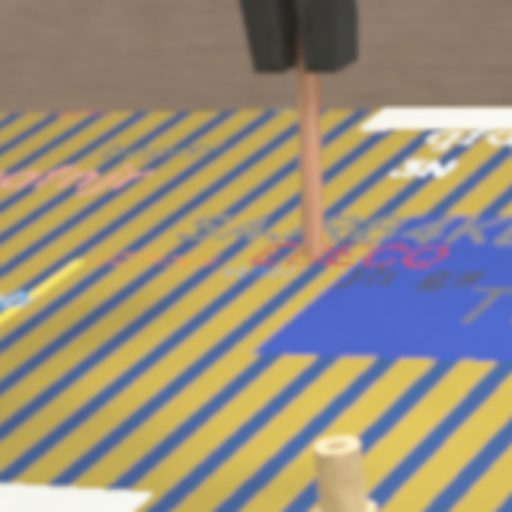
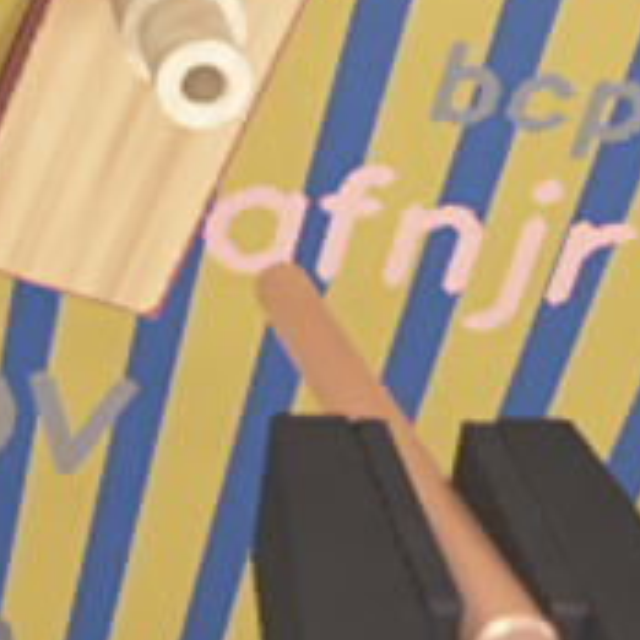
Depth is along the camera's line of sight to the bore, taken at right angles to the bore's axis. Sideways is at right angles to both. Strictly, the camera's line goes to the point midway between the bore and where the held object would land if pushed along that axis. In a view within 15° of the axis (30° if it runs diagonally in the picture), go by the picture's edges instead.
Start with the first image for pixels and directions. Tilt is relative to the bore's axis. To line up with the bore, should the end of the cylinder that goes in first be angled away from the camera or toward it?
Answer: away

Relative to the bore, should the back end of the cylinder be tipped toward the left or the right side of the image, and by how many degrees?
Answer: Toward the left side, 5 degrees

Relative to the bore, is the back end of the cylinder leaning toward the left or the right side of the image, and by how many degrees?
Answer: Toward the right side, 5 degrees

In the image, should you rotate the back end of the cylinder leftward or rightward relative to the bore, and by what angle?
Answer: Leftward, 5°
